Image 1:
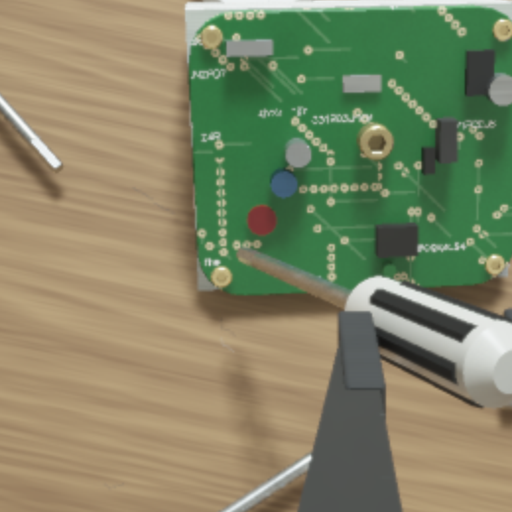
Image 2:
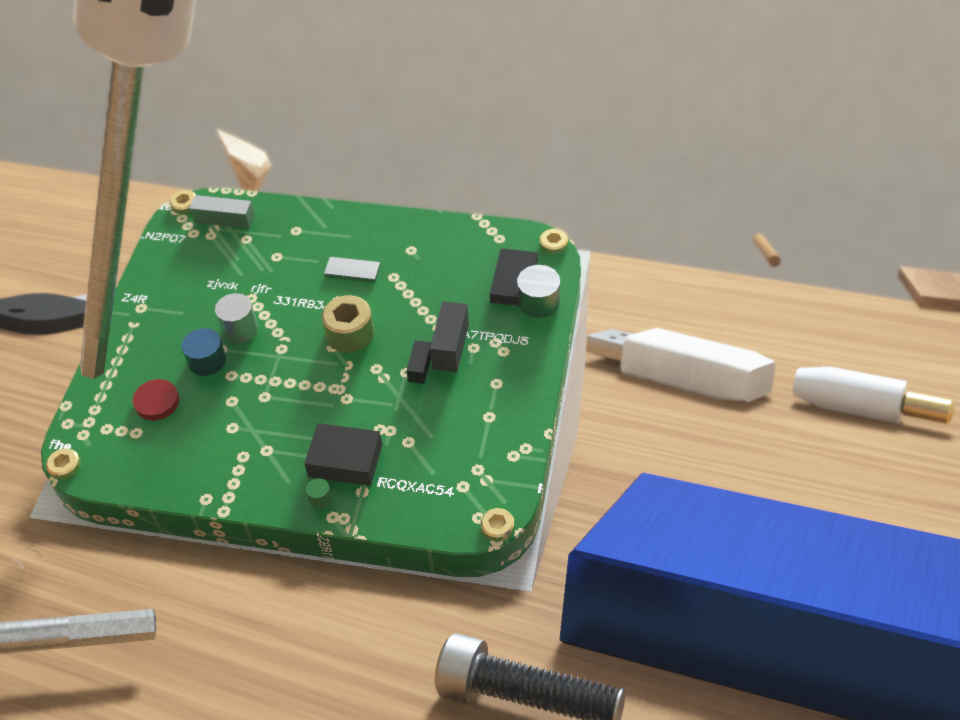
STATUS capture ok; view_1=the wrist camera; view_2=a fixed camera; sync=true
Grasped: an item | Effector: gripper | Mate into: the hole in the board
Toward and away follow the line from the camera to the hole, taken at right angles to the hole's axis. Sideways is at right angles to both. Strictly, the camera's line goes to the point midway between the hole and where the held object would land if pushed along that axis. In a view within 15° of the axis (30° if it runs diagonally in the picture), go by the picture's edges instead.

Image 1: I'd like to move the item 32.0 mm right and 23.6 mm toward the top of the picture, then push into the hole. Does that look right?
Not yet. Tilt the item's rear end 19° left and 5° toward the bottom of the picture, pivoting on its tip. Then make that move, and slide it straight in.
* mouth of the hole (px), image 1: (377, 143)
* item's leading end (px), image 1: (242, 253)
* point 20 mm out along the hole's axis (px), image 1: (392, 159)
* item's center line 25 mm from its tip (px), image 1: (286, 273)
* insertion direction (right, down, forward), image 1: [-0.09, -0.28, 0.96]
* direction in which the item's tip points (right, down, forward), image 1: [-0.42, -0.16, 0.90]
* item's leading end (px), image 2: (91, 370)
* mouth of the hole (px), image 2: (345, 312)
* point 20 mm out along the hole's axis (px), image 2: (328, 226)
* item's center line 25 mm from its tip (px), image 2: (104, 259)
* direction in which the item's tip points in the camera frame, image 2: [-0.30, 0.60, 0.74]
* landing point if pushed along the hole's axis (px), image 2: (106, 401)
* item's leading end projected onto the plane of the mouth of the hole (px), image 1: (241, 244)
